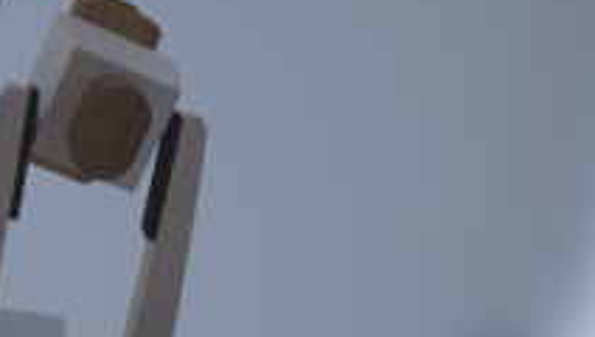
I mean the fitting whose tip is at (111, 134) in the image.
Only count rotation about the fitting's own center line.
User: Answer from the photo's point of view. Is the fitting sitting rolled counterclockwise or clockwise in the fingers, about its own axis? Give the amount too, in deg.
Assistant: 13° clockwise
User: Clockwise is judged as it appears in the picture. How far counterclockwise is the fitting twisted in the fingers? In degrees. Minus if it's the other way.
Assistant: -13
